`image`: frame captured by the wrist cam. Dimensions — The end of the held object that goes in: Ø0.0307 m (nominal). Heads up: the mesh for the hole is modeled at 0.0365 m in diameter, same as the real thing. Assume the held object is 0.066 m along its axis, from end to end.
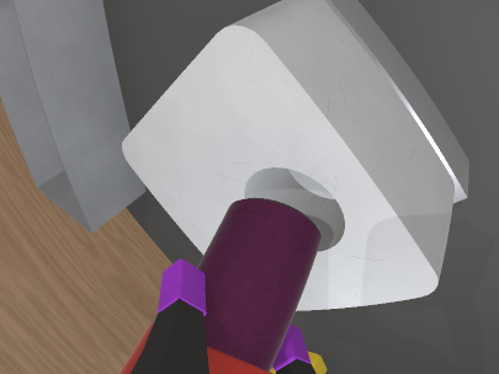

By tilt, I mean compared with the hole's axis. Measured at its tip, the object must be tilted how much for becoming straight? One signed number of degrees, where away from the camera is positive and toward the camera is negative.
+10°
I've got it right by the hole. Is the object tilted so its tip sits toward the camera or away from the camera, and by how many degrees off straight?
Tip toward the camera, 10°
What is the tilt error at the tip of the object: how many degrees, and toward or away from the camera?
10° toward the camera
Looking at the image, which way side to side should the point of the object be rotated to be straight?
Right
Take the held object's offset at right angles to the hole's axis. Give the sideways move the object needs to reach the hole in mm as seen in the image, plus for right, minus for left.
+2.5 mm
